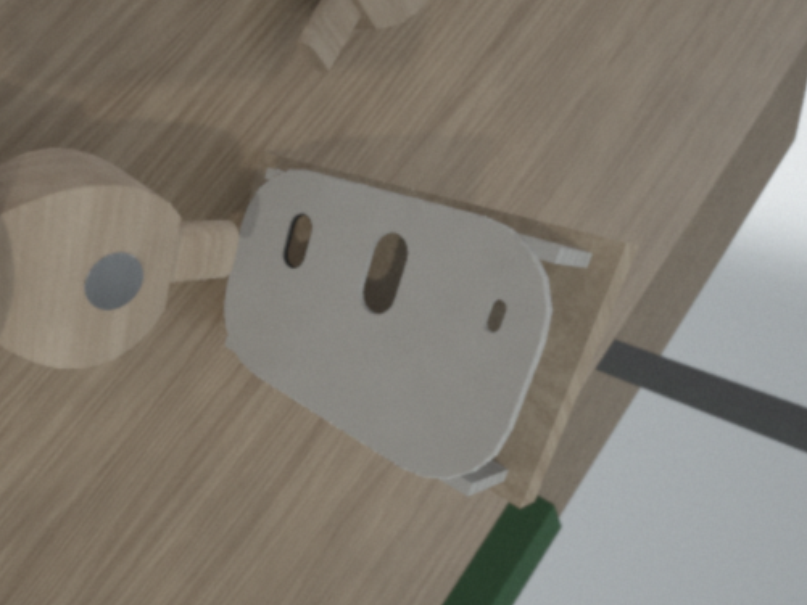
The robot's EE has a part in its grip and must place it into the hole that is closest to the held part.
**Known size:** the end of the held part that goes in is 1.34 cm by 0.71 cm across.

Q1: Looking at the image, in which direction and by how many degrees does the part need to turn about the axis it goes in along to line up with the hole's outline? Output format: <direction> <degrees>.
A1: counterclockwise 8

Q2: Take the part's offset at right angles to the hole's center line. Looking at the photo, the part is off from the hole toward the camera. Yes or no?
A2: Yes

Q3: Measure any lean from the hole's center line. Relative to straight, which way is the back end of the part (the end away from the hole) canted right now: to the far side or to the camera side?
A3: Far side

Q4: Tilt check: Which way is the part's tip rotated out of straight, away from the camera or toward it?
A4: The tip is rotated 3° toward the camera.

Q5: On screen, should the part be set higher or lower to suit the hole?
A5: higher

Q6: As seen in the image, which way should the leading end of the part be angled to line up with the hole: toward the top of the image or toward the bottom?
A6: bottom
